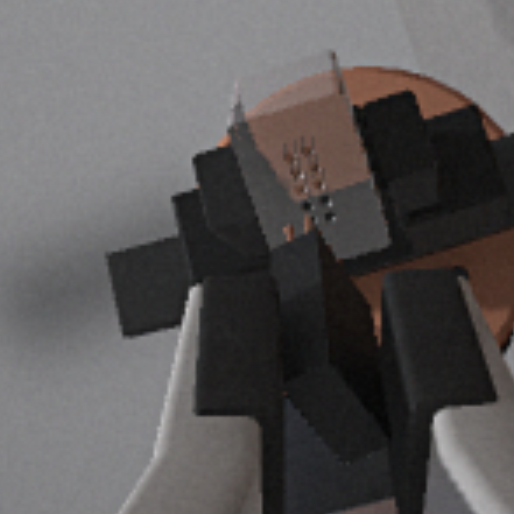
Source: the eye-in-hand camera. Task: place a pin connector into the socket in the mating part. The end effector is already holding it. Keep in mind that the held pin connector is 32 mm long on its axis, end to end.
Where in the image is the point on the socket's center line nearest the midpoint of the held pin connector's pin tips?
(313, 231)
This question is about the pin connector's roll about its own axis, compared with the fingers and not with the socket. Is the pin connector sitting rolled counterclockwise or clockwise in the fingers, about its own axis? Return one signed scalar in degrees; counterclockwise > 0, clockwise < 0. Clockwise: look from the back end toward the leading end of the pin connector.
31
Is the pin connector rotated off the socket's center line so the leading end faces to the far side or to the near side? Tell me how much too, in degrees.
6 degrees to the near side
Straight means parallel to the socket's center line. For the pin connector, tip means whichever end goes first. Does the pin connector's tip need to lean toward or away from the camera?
It needs to lean away from the camera.
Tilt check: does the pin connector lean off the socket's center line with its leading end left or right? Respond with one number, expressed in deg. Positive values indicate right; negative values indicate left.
-1
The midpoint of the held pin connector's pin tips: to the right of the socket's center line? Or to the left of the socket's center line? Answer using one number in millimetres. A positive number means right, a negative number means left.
0.6
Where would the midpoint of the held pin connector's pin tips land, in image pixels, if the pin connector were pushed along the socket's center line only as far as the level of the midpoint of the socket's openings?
(315, 207)
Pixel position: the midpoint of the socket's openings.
(310, 187)
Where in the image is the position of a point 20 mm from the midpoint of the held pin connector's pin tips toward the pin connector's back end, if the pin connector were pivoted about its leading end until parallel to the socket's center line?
(325, 332)
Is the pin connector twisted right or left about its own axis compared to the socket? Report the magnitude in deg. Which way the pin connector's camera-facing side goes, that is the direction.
13 degrees left
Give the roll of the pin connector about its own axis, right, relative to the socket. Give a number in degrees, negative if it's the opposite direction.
-13
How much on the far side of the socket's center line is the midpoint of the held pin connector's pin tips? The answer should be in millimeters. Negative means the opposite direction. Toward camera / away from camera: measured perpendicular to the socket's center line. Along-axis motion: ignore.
3.0
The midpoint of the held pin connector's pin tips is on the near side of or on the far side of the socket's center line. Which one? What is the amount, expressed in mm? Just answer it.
3.0 mm to the far side
